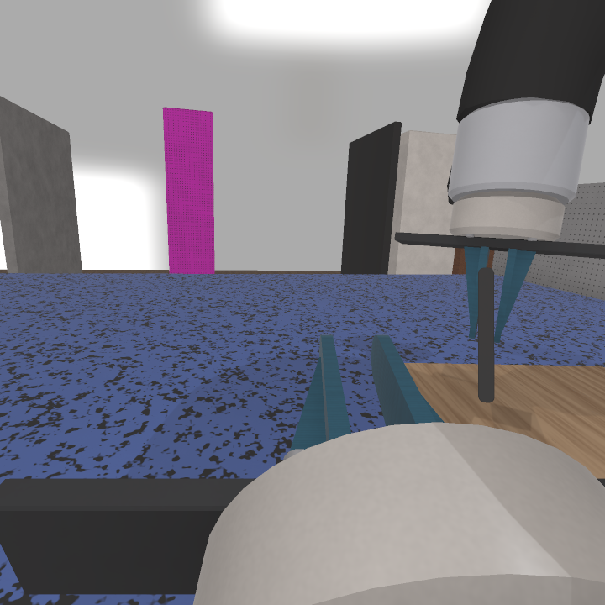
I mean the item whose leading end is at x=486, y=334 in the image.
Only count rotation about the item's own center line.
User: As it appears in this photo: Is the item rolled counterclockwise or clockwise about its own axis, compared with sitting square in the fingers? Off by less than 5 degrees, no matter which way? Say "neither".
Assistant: counterclockwise
